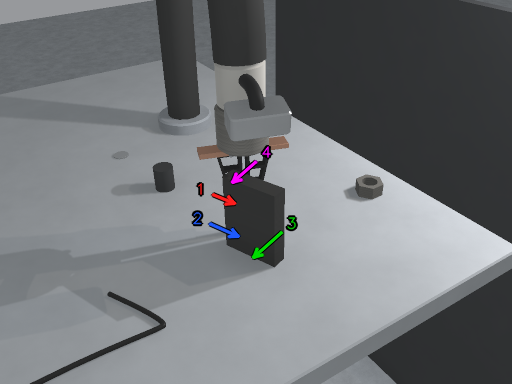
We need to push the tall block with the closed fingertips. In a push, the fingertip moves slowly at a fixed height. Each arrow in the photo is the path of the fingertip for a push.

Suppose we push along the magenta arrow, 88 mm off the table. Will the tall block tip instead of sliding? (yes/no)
yes
